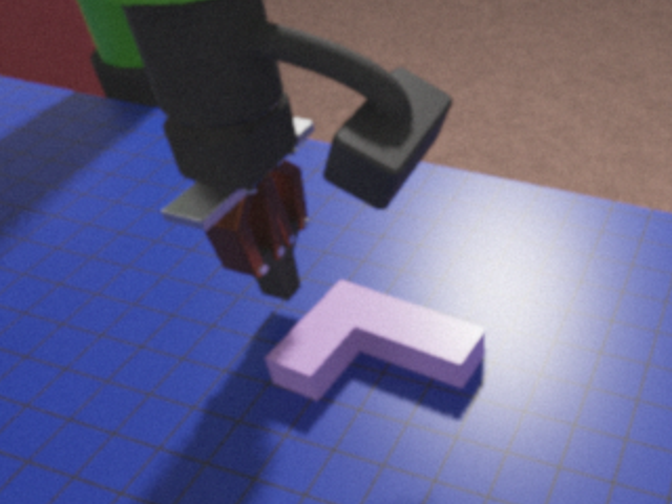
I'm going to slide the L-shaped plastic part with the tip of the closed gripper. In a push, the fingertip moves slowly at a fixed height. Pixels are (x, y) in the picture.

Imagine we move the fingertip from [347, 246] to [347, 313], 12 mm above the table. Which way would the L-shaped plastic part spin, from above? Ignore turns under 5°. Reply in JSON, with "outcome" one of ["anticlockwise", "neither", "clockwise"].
{"outcome": "anticlockwise"}
